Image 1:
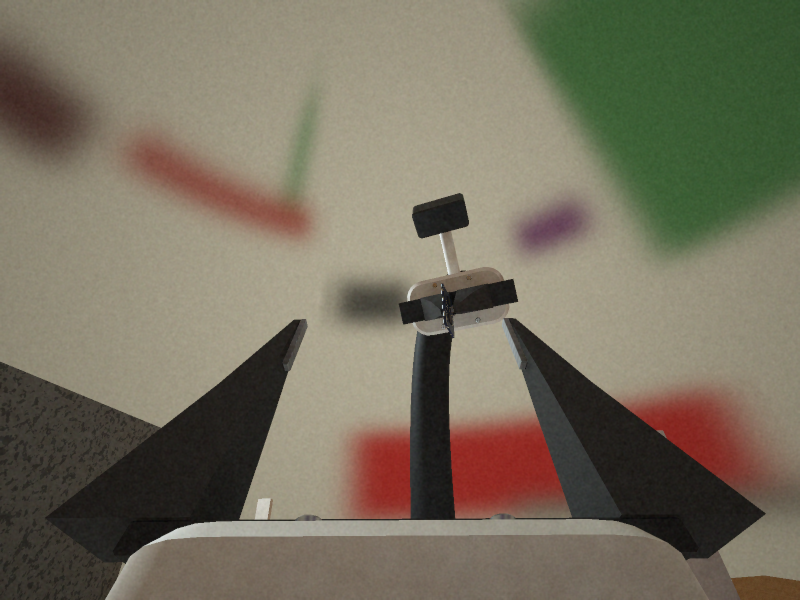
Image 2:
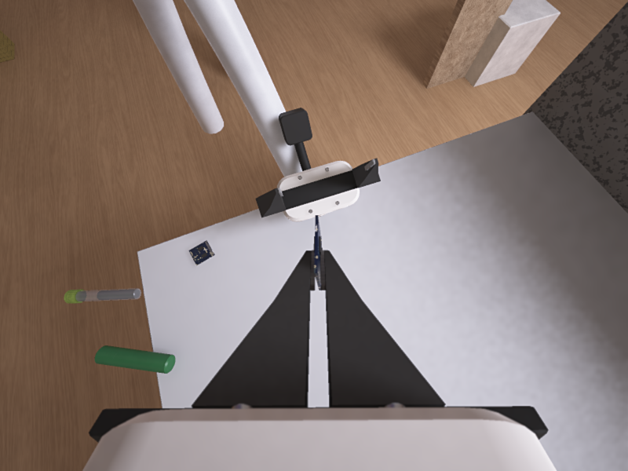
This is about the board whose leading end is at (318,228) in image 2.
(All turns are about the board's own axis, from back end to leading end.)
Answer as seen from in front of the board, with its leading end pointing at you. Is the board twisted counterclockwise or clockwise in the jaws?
clockwise
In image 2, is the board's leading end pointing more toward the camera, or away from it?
away
